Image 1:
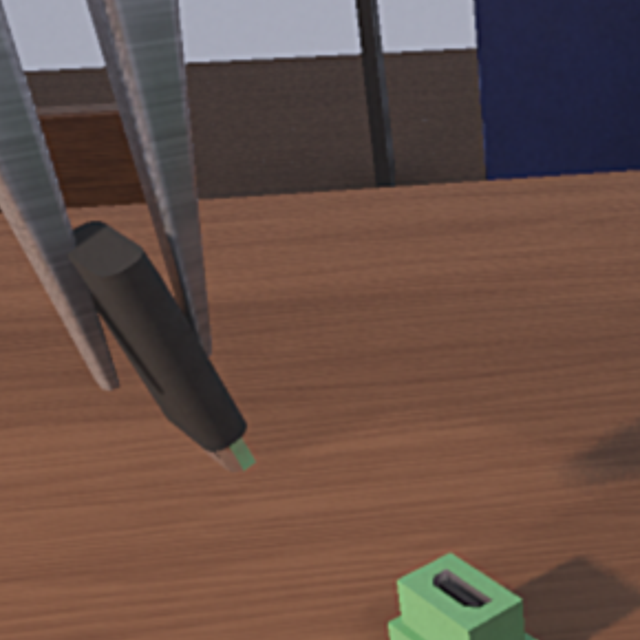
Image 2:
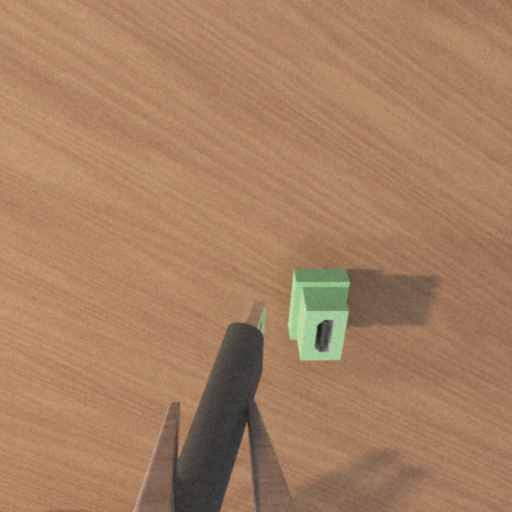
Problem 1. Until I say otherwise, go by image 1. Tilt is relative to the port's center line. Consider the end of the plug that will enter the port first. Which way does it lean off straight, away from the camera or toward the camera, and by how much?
Away from the camera, 15°
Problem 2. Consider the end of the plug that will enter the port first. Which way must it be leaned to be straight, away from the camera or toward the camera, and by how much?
Toward the camera, 15°
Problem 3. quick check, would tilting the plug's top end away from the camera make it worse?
no
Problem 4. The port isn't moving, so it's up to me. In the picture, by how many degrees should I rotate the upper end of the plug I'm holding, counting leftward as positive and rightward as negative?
-14°
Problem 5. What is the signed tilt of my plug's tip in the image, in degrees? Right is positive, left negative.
14°
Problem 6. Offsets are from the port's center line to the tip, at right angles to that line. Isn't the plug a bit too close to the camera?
No
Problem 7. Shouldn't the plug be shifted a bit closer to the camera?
Yes
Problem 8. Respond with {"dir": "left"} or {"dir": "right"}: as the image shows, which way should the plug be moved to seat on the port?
{"dir": "right"}
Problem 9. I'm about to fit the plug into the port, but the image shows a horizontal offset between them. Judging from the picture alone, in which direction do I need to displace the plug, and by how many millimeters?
Right, 38 mm.
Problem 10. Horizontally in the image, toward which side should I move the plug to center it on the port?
The right.
